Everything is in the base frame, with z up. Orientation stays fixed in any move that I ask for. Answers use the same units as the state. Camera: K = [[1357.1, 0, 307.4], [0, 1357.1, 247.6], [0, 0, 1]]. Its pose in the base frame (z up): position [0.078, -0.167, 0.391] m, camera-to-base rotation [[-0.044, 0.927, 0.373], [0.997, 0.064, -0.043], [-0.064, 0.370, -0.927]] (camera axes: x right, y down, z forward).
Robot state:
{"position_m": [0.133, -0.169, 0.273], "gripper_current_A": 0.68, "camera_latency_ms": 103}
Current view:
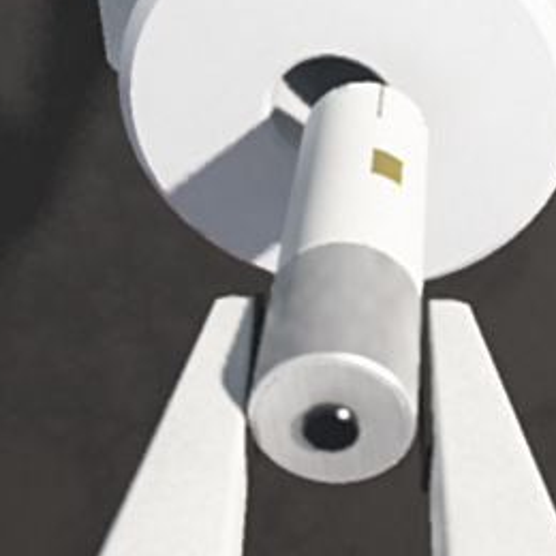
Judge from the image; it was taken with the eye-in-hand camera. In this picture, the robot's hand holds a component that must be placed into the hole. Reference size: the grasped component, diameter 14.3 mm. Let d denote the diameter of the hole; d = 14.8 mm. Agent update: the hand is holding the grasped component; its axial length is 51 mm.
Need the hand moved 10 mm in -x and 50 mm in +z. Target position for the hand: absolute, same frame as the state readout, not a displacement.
[0.123, -0.169, 0.323]
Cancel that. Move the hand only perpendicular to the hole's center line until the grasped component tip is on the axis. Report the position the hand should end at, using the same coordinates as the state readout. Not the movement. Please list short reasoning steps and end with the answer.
Now at [0.133, -0.169, 0.273]
Move by [0.001, -0.005, -0.001]
x: 0.133 + 0.001 = 0.134
y: -0.169 - 0.005 = -0.174
z: 0.273 - 0.001 = 0.272
Final answer: [0.134, -0.174, 0.272]
